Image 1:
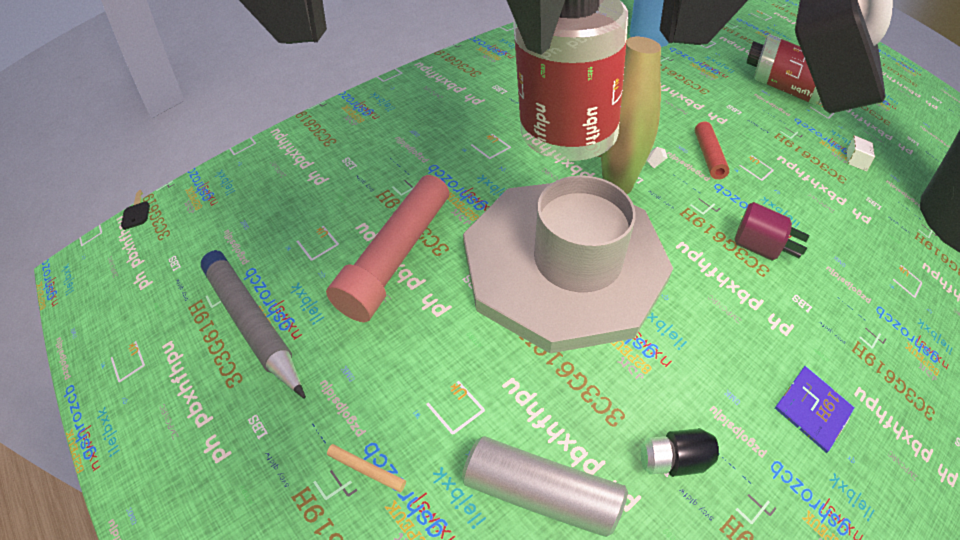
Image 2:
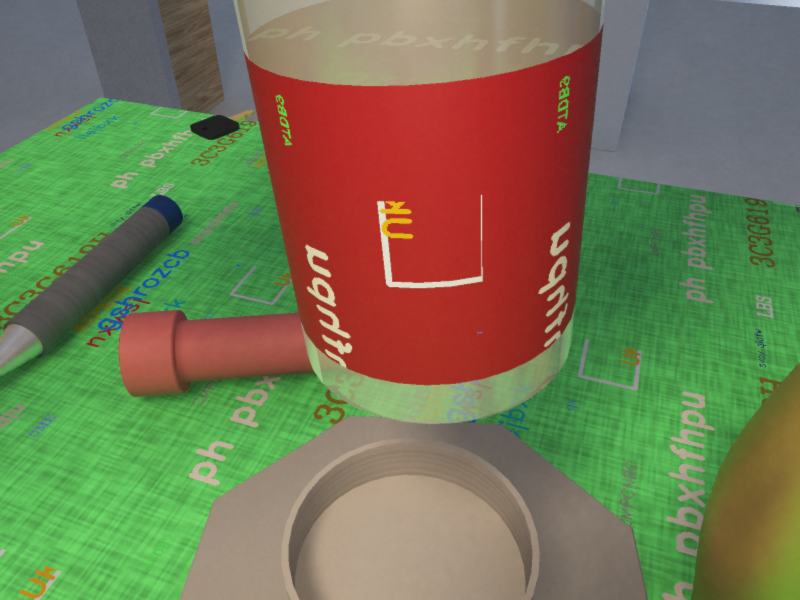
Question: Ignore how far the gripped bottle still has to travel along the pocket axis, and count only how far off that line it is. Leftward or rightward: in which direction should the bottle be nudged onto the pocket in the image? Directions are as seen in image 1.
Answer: Rightward
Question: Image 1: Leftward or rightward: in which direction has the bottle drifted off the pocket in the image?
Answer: Leftward
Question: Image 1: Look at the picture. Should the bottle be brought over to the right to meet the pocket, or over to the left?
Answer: right
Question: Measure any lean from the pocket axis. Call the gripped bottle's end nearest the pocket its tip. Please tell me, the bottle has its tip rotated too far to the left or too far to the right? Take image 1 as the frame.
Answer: Too far to the right.
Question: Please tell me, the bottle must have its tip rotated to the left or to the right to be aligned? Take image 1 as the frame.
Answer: To the left.
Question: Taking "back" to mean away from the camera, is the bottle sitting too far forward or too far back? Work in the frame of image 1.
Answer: too far back
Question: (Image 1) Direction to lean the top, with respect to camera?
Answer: Away from the camera.
